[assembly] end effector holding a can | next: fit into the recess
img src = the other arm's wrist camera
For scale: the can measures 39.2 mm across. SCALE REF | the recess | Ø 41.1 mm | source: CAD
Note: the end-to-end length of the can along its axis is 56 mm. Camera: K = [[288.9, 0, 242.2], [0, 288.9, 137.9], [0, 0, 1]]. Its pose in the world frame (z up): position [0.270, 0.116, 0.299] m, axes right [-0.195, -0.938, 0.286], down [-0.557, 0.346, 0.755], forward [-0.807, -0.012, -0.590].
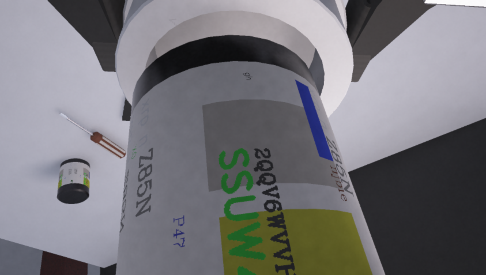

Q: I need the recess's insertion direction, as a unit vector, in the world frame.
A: [0.00, -0.28, -0.96]
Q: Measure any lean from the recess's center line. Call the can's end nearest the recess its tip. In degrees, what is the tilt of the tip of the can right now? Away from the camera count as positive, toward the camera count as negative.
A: -1.7°
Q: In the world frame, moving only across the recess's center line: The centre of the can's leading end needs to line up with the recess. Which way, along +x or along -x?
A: -x
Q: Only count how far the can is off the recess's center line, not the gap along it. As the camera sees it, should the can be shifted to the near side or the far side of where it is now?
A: the far side
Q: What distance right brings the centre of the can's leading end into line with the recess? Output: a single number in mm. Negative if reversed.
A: +2.2
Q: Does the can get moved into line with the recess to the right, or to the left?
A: right
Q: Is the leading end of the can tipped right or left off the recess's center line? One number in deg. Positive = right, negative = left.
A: -7.2
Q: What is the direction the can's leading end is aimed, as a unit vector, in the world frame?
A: [0.06, -0.17, -0.98]
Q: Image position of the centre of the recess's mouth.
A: [235, 91]
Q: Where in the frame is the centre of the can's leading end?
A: [225, 102]
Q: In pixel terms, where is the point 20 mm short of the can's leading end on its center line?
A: [236, 183]
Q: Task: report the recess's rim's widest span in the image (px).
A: 179
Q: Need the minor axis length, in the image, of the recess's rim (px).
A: 130
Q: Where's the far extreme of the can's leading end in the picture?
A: [225, 143]
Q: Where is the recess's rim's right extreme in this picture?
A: [321, 93]
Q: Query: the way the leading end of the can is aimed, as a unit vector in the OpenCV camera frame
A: [-0.13, -0.83, 0.53]
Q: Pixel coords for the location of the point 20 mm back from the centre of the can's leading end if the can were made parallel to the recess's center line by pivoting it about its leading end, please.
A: [222, 183]
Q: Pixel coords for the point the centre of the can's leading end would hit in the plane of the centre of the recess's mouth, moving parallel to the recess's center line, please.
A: [225, 89]
